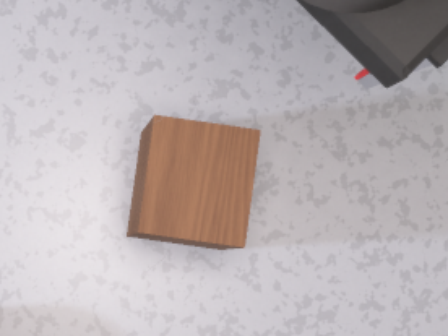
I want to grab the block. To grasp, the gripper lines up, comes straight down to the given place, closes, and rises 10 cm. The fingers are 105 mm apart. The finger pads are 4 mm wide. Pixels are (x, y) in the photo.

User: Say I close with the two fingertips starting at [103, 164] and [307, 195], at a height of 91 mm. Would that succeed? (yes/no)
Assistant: no
